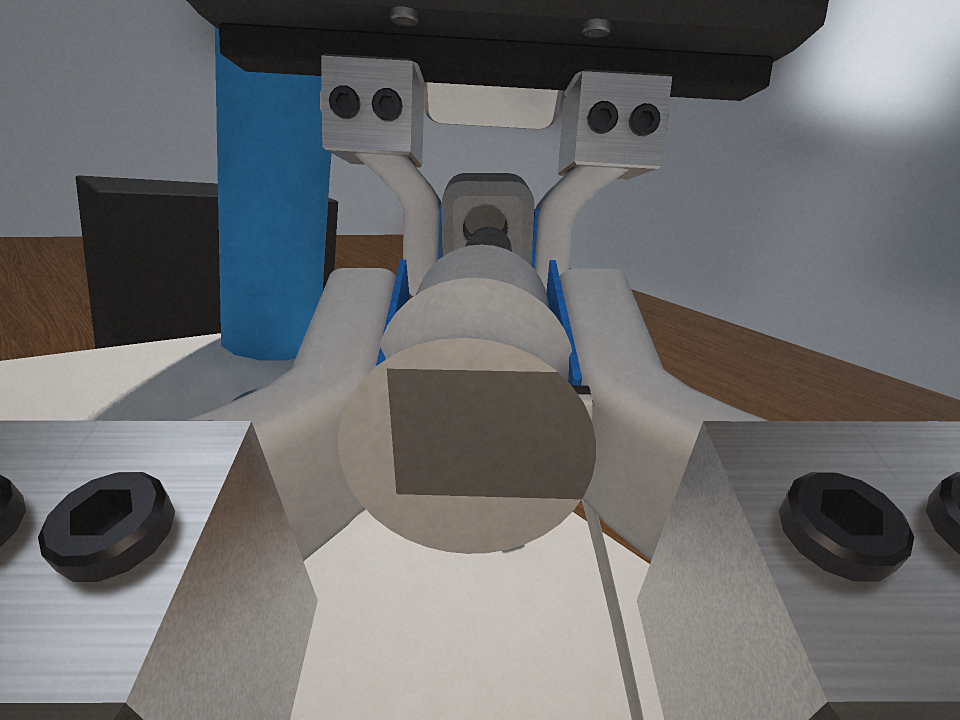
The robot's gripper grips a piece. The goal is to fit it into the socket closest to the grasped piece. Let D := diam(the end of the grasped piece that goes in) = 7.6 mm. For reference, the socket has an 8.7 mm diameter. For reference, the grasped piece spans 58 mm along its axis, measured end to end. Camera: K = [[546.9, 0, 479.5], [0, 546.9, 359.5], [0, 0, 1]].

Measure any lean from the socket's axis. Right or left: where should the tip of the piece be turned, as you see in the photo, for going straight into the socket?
left
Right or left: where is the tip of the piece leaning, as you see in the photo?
right
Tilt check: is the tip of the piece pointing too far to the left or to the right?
right
